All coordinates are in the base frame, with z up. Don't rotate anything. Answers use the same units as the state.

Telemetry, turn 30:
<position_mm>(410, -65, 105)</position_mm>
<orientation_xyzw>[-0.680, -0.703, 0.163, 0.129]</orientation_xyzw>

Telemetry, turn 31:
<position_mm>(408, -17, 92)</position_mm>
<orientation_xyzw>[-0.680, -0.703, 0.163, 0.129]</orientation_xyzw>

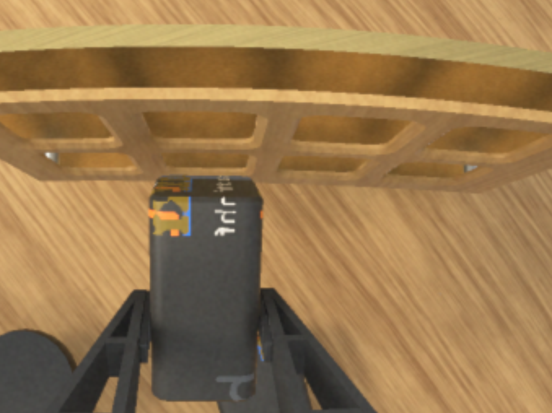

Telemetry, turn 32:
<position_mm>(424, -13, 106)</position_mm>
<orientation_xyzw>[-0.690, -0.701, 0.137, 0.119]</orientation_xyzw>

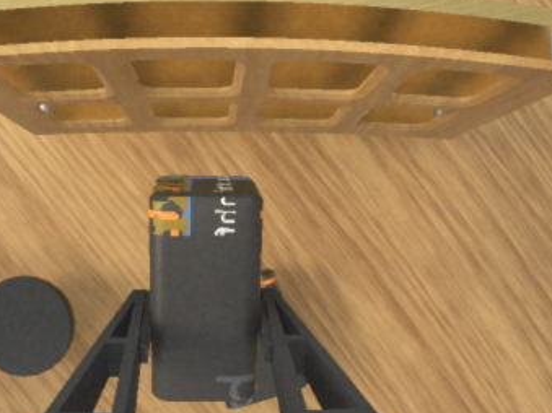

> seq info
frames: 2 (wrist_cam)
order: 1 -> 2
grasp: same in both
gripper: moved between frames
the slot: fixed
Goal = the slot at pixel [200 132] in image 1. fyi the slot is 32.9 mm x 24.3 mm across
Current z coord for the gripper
106 mm

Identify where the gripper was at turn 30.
(410, -65, 105)

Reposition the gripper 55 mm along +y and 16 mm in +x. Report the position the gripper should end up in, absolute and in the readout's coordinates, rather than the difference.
(440, 42, 106)
